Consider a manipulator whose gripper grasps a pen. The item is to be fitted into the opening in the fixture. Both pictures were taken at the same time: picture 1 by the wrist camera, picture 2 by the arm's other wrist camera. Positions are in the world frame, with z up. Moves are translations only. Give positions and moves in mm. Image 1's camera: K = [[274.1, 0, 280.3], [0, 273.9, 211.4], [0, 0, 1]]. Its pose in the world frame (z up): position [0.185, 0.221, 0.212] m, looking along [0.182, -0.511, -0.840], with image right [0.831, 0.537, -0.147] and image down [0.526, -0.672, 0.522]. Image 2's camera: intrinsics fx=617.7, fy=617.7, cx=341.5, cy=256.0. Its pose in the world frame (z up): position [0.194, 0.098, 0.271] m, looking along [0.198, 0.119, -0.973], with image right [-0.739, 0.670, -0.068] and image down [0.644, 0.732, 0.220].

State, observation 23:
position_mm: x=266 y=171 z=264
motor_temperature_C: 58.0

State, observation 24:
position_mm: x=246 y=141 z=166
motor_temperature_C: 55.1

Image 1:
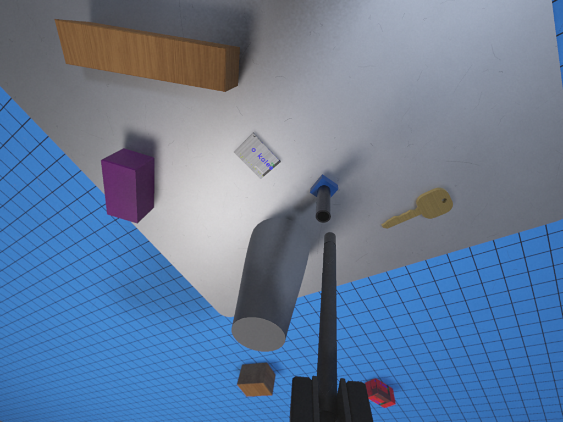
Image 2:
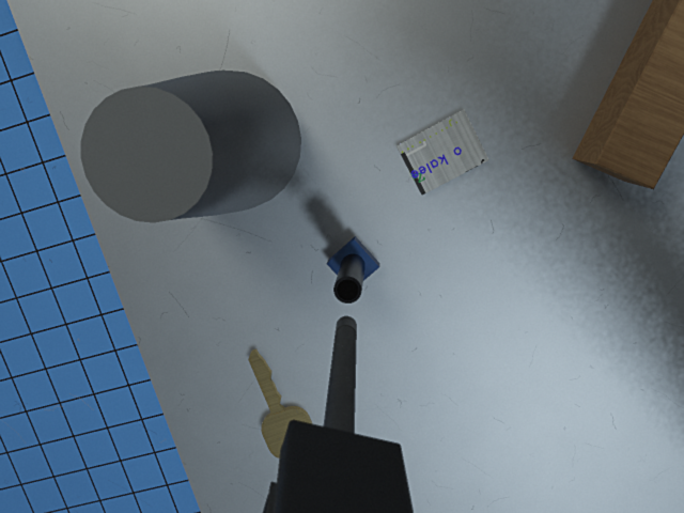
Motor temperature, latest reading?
55.1 C
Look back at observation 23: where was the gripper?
x=266 y=171 z=264
